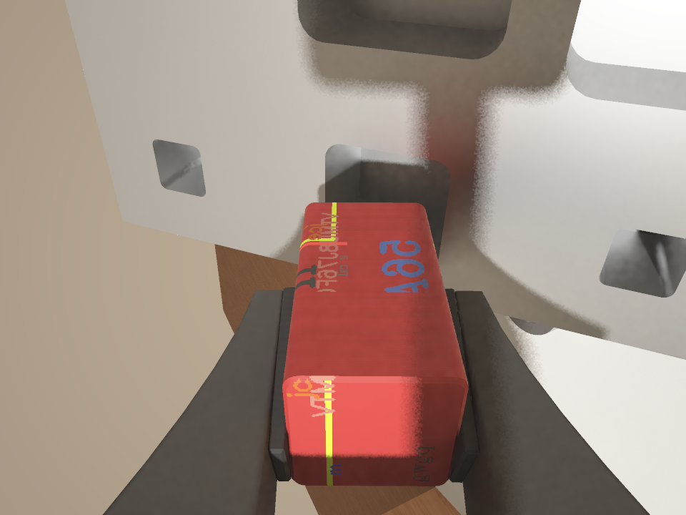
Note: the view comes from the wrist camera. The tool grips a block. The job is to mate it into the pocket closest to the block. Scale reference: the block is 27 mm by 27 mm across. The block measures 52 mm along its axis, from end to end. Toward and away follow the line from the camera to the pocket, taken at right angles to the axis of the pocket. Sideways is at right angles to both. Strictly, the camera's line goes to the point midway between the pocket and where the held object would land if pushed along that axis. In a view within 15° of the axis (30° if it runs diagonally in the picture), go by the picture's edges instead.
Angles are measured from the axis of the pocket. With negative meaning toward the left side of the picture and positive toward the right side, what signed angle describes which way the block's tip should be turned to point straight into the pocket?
+19°
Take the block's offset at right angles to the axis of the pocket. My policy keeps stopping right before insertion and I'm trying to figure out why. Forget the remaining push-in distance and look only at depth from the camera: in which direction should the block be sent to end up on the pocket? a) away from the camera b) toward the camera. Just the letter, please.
b
